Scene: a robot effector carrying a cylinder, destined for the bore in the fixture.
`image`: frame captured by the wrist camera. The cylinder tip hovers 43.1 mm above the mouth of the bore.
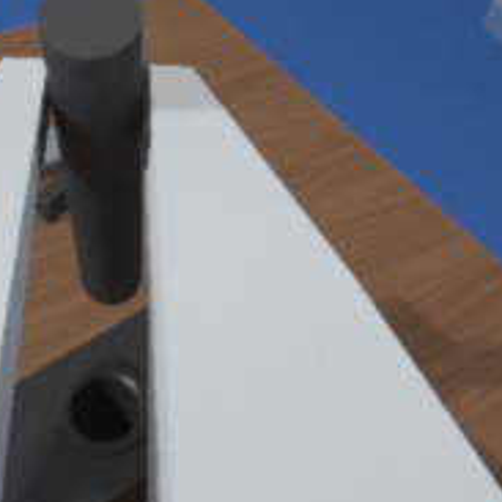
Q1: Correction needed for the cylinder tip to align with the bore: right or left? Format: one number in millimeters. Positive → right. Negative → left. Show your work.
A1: Tip at [111, 273], bore at [104, 405]
Gap along the axis ≈ 43.1 mm
Pushed straight in, it lands at [101, 402]
Its miss has a component of 3.3 px left
Scale that way ≈ 4.39 px/mm
Offset = 3.3 / 4.39 = 0.8 mm
Answer: 0.8
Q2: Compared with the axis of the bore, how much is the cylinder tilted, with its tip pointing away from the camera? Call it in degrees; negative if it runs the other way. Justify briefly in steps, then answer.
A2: Tip at [111, 273]
50 mm back along its center line: [102, 164]
If it were straight, that would be at [126, 77]
The difference has a component of 71.9 px closer to the camera
At about 3.93 px/mm, that's 71.9 / 3.93 = 18.3 mm
Its rear end leans asin(18.3 / 50) = 21° that way, so its tip points farther from the camera
Answer: 21
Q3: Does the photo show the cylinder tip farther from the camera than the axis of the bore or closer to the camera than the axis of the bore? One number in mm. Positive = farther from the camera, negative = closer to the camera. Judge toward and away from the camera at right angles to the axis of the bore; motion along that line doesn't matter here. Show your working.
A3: Tip at [111, 273], bore at [104, 405]
Gap along the axis ≈ 43.1 mm
Pushed straight in, it lands at [101, 402]
Its miss has a component of 2.7 px farther from the camera
Scale that way ≈ 4.05 px/mm
Offset = 2.7 / 4.05 = 0.7 mm
Answer: 0.7
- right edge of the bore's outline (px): [139, 407]
